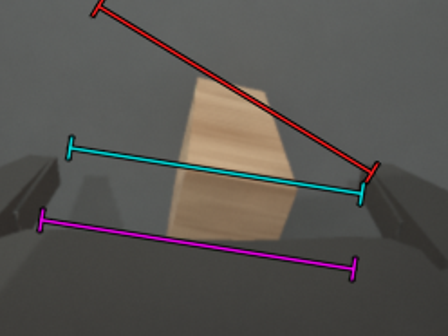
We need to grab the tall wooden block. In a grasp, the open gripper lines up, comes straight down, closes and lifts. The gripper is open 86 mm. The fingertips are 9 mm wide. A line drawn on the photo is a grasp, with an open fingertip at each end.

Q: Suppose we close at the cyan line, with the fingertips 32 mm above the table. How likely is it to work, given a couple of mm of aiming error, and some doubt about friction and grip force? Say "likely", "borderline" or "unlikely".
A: likely
